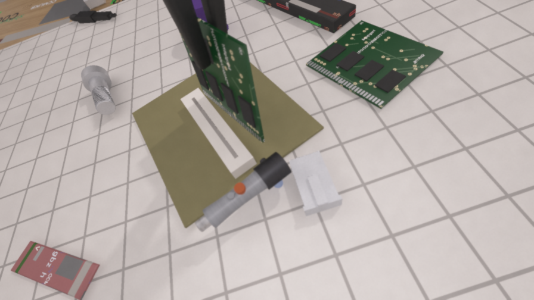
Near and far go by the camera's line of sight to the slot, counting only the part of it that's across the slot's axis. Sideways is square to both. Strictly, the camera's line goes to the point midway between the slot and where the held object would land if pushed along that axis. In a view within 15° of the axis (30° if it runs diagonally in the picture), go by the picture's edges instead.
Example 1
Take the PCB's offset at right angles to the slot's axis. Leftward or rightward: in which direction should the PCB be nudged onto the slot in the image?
Leftward
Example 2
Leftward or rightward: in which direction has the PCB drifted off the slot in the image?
Rightward
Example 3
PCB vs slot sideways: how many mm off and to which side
11.9 mm, right
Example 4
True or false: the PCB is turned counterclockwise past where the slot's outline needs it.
True
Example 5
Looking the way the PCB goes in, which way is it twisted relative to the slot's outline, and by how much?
Counterclockwise, 8°
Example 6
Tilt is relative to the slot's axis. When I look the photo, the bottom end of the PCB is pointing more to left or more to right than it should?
left
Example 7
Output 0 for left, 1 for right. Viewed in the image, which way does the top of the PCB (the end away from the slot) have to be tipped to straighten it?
0
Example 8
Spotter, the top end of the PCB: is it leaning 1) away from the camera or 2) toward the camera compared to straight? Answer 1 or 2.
1
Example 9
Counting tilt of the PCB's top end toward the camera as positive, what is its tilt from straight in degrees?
-2°
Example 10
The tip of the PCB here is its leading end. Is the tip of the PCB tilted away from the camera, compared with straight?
No
